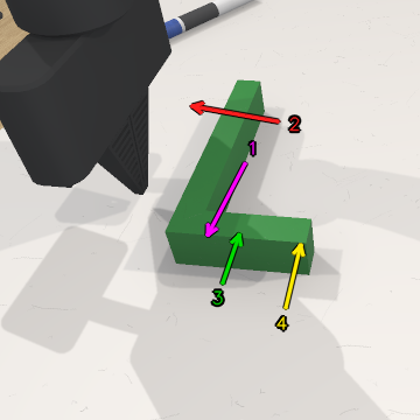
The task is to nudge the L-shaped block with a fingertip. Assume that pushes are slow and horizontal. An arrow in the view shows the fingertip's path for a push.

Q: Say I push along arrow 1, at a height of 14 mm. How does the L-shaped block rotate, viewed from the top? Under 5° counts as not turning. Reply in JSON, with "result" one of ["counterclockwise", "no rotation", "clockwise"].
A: {"result": "no rotation"}
